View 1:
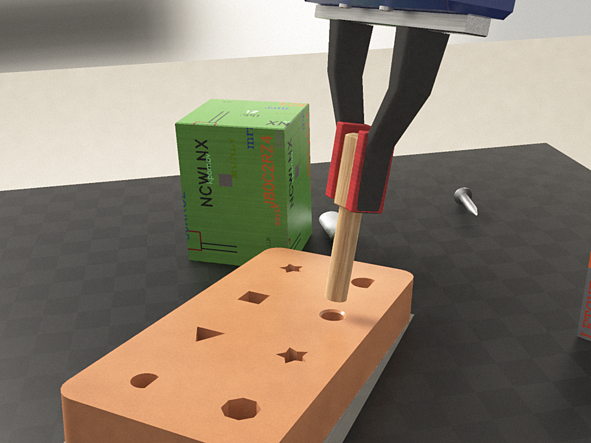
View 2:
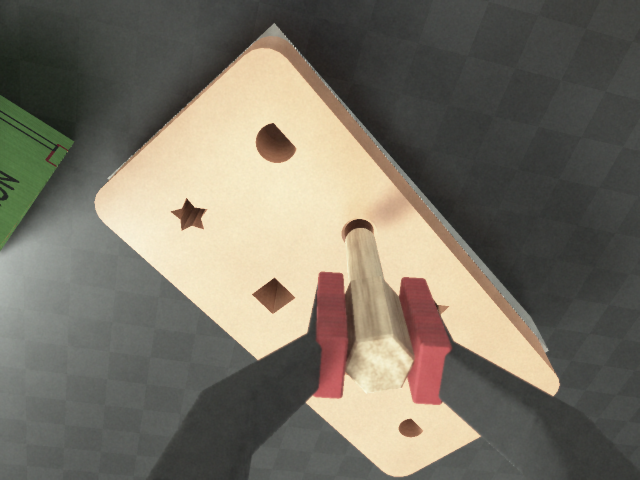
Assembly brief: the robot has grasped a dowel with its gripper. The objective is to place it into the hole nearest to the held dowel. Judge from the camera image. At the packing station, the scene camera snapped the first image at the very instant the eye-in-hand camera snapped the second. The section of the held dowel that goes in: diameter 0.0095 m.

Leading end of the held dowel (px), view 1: [335, 297]
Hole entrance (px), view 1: [332, 314]
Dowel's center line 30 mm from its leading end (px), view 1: [347, 230]
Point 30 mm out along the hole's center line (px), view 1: [336, 248]
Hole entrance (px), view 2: [359, 233]
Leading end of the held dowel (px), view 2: [360, 242]
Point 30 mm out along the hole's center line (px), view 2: [363, 282]
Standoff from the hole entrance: 8 mm
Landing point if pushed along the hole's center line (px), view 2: [359, 231]
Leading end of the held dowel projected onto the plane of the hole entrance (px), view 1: [334, 314]
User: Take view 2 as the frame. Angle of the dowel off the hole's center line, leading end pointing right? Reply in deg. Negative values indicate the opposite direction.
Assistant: -1
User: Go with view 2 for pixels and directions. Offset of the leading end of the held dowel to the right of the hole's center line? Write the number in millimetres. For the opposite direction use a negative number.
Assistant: 0
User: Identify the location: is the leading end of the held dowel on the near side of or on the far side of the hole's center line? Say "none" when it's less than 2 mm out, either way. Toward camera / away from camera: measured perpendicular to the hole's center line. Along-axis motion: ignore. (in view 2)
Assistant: none
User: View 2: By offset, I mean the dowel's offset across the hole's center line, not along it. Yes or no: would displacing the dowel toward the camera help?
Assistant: No
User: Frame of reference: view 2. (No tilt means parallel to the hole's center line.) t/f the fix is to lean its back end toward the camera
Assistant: false
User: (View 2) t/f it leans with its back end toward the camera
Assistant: true
